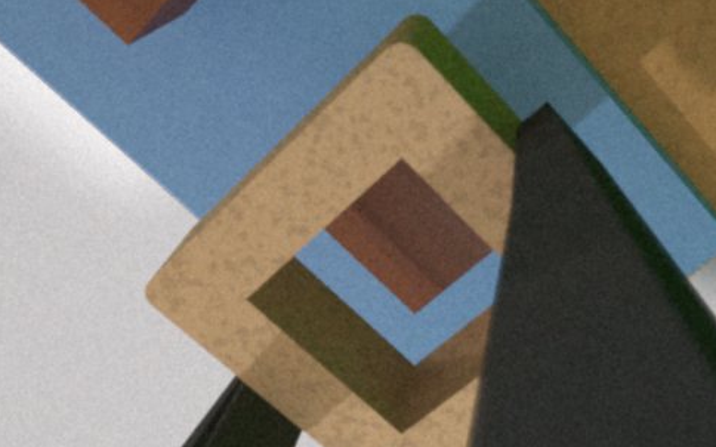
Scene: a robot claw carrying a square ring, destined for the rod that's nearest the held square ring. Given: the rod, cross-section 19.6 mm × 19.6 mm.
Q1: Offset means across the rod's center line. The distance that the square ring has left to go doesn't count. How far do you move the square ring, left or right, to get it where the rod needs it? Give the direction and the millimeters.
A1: 0.9 mm left
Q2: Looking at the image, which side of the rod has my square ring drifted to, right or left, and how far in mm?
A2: Right, 0.9 mm
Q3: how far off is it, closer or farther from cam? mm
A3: farther, 0.7 mm
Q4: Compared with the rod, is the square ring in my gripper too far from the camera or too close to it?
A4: It's too far from the camera.
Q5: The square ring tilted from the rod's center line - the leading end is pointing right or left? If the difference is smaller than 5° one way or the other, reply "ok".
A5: ok
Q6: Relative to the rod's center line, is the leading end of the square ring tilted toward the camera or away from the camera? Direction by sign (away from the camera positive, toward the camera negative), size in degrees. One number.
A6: 0
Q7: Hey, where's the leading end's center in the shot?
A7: (415, 249)
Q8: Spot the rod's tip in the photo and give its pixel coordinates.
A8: (415, 214)
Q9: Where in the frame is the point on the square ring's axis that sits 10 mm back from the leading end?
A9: (405, 290)
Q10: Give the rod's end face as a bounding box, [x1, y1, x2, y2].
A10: [301, 101, 530, 314]
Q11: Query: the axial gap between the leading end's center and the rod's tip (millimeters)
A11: 7.8 mm
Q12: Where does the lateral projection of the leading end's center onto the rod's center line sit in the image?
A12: (409, 241)
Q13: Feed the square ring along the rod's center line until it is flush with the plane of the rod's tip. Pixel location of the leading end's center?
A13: (421, 221)
